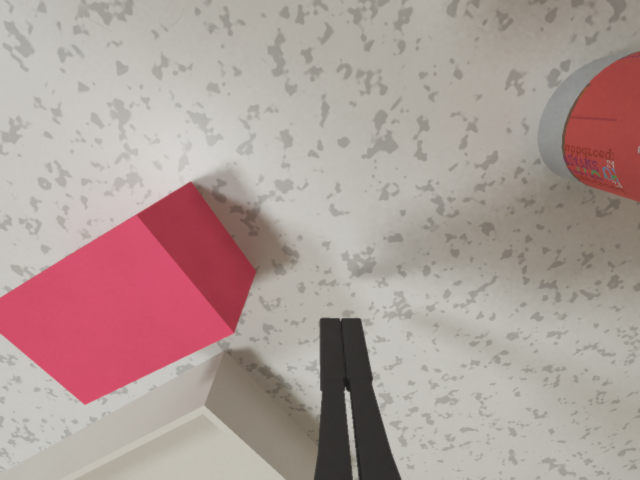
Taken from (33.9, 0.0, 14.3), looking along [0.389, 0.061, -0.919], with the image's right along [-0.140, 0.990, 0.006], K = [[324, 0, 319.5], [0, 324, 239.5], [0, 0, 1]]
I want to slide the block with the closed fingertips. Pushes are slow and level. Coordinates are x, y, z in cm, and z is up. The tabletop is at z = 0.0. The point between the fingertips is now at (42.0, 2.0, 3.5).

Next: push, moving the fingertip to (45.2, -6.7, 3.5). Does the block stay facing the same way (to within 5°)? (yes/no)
no
